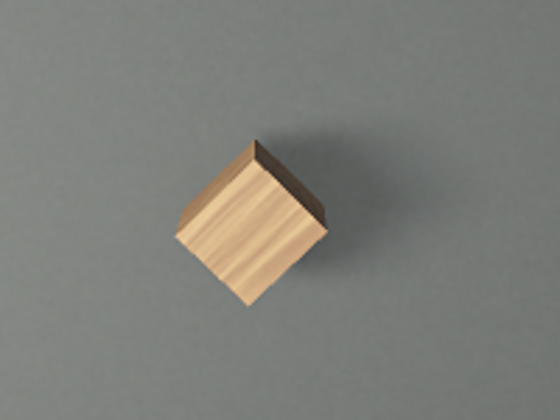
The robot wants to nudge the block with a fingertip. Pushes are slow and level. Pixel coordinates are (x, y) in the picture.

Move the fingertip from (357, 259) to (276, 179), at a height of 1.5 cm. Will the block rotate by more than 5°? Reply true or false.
true
